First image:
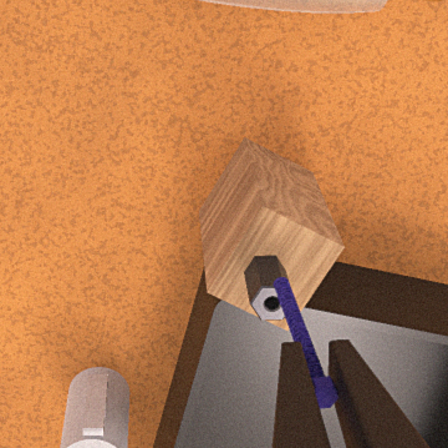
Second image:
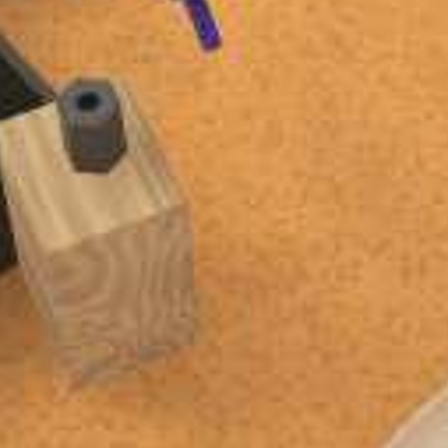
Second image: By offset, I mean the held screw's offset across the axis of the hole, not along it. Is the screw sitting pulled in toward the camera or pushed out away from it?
Pulled in toward the camera, 14.7 mm.
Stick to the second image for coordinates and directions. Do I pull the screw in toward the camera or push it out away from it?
Push it out away from the camera, 14.7 mm.
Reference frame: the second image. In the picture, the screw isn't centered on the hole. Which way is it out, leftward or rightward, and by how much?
Rightward, 19.0 mm
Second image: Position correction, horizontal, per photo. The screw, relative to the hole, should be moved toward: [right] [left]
Left
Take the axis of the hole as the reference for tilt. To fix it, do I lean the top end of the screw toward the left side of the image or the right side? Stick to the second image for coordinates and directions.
Right side
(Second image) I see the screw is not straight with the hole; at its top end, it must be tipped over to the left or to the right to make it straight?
It must be tipped to the right.
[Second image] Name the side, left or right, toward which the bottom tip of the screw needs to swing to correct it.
left
